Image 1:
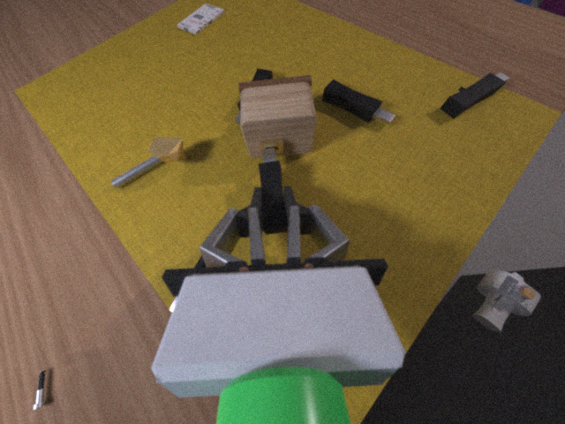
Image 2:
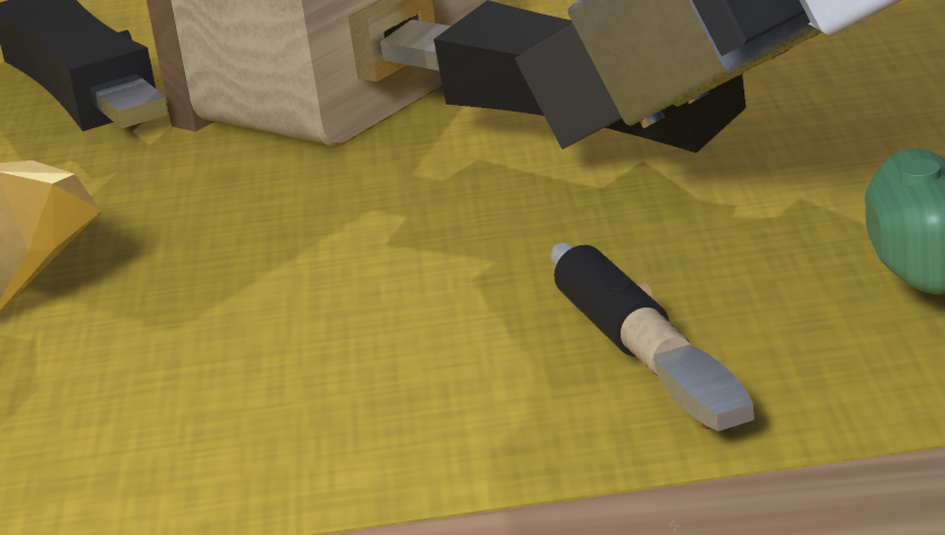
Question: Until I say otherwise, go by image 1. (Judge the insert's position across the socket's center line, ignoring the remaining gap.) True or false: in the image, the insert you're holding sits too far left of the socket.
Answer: True
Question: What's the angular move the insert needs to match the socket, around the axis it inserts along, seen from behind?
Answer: 5 degrees clockwise
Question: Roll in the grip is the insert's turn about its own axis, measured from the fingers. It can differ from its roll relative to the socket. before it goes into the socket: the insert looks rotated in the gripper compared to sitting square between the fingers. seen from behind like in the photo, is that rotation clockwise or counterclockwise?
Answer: counterclockwise
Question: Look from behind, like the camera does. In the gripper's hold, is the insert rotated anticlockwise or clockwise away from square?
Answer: It's rotated anticlockwise by 9 degrees.
